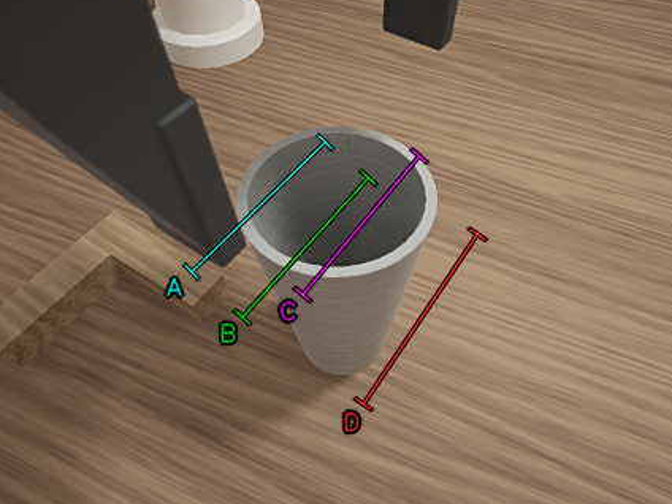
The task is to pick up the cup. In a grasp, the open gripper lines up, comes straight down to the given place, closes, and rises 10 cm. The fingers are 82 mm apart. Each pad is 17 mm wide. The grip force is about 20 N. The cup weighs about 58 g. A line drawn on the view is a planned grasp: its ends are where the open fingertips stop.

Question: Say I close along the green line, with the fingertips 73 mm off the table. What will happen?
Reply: It's held firmly, and lifts cleanly.
